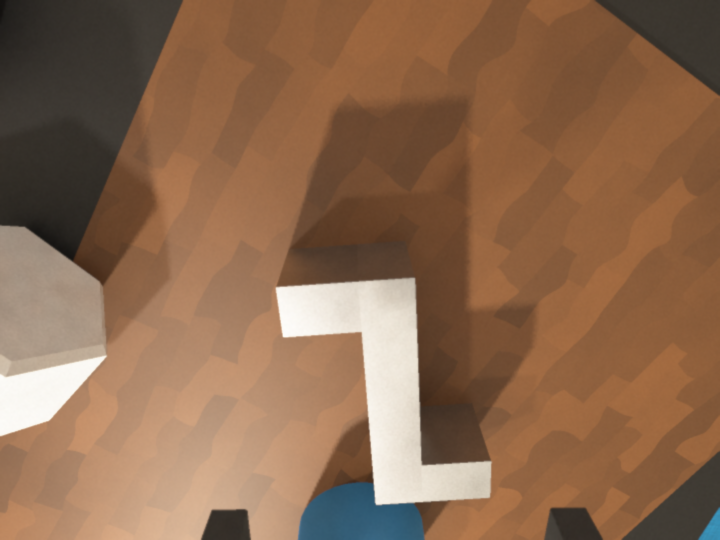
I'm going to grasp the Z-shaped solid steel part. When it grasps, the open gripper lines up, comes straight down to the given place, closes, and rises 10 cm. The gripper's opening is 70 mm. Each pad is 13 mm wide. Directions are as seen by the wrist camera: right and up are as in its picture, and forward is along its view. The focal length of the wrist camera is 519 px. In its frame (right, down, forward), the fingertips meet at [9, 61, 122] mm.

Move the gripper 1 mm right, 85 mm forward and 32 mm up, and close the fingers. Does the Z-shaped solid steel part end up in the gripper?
Yes

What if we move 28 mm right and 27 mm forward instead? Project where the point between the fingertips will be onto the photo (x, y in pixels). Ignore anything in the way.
[487, 482]

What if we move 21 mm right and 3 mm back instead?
[491, 536]
